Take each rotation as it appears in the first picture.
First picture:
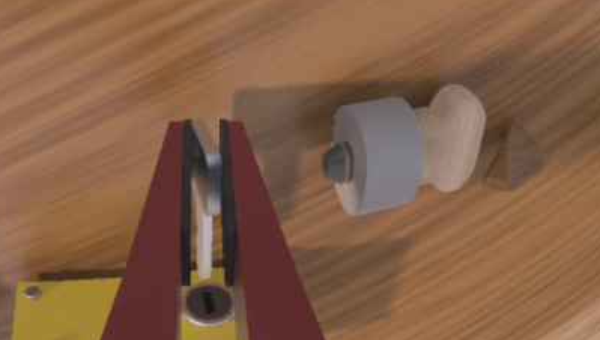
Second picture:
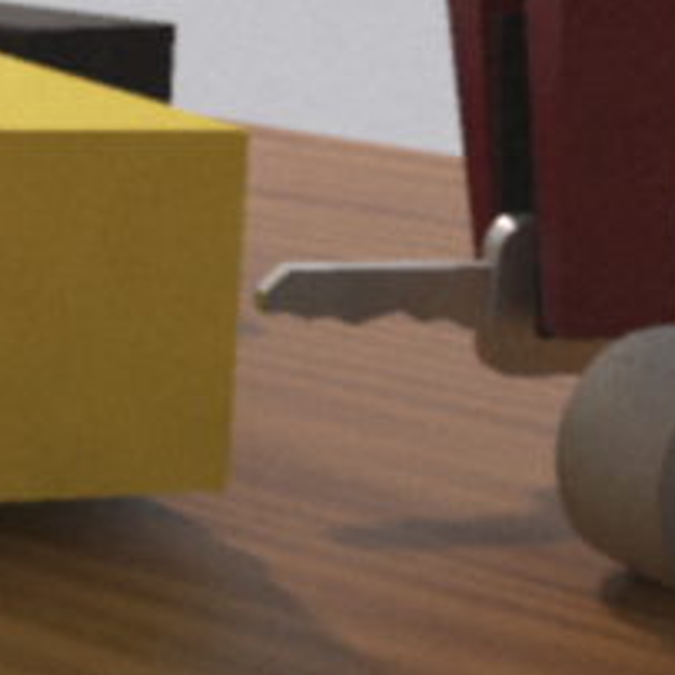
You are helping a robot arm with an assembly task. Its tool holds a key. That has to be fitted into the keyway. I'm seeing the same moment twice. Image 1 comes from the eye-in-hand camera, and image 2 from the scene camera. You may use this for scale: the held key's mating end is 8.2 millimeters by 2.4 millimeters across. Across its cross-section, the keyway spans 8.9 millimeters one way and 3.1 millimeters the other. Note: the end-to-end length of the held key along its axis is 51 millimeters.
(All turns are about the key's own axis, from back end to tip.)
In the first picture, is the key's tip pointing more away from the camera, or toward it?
Away
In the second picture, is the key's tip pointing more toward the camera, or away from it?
Toward
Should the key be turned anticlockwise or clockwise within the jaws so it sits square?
Clockwise
